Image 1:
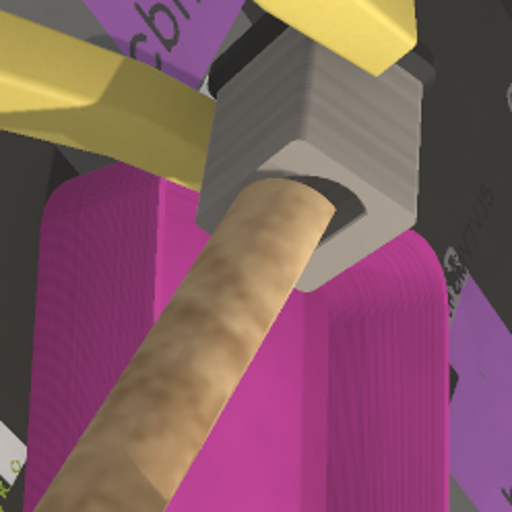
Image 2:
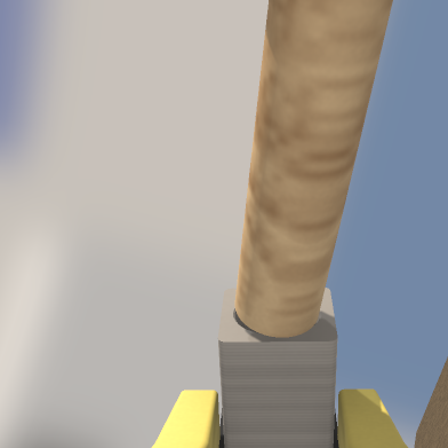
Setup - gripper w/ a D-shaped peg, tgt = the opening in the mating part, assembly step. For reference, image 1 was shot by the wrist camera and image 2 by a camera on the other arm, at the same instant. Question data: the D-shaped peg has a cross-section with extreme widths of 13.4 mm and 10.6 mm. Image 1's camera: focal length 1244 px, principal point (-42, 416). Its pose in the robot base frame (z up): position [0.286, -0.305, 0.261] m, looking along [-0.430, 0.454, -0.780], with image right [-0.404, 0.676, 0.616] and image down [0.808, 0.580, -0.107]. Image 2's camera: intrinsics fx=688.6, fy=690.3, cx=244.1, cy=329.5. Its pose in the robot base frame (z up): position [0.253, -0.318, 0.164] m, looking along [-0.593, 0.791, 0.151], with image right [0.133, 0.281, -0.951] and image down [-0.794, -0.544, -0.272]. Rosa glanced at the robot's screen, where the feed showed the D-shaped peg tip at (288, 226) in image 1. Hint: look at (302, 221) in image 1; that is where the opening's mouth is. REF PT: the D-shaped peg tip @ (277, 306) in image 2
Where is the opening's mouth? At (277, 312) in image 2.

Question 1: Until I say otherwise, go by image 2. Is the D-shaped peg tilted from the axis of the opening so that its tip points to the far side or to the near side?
far side

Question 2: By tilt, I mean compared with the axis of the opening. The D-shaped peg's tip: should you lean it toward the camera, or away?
toward

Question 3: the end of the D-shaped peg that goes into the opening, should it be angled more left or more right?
right

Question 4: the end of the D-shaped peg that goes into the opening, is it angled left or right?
left

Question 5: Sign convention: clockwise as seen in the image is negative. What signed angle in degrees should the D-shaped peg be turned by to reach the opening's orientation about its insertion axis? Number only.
-24

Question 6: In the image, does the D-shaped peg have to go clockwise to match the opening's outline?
Yes.

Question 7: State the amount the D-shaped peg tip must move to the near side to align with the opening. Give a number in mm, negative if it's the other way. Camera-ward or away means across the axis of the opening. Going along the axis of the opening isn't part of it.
-2.0

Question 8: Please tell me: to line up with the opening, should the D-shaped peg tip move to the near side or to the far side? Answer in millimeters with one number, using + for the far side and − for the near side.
2.0

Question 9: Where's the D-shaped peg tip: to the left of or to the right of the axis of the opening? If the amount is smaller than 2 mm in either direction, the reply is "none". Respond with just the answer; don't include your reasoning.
none

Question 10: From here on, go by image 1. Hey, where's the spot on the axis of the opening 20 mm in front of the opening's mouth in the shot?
(287, 357)

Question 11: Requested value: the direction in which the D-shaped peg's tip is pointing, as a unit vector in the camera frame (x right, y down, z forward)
[0.51, -0.70, 0.49]

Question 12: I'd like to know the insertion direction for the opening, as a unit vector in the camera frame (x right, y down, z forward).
[0.23, -0.81, 0.54]

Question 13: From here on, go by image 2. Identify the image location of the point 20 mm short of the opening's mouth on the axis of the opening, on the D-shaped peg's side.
(276, 193)

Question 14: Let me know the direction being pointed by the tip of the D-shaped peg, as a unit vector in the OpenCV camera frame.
[-0.09, 0.69, 0.71]

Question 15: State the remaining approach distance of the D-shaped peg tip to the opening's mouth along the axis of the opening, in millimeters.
2.2 mm

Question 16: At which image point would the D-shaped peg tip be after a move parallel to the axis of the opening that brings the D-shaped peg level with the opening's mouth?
(277, 318)

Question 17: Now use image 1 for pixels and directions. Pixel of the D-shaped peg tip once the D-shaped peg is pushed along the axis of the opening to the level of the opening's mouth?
(289, 212)
